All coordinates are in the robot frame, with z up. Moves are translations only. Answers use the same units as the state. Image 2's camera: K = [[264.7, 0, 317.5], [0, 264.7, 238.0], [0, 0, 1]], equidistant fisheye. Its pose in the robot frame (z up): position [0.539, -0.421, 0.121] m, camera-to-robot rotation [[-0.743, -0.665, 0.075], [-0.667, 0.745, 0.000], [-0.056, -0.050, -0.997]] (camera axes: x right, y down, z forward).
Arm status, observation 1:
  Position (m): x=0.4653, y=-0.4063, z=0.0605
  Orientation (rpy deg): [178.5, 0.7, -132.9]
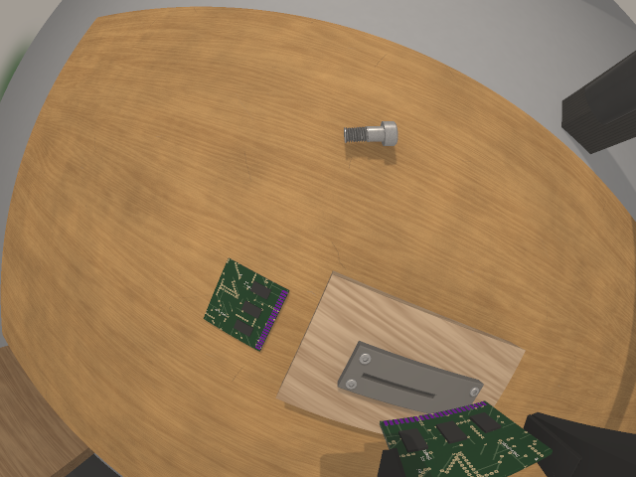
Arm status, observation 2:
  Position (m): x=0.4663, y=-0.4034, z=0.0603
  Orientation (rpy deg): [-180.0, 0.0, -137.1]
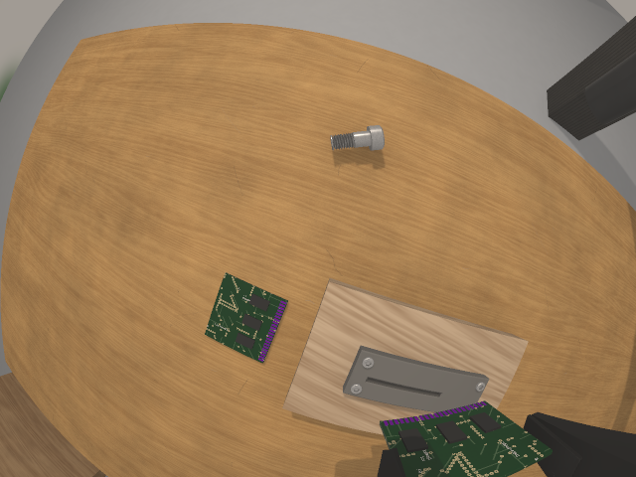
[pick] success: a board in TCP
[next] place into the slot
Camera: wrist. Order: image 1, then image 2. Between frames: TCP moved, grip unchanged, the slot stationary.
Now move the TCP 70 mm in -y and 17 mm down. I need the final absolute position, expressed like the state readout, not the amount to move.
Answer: x=0.4663, y=-0.4734, z=0.0433
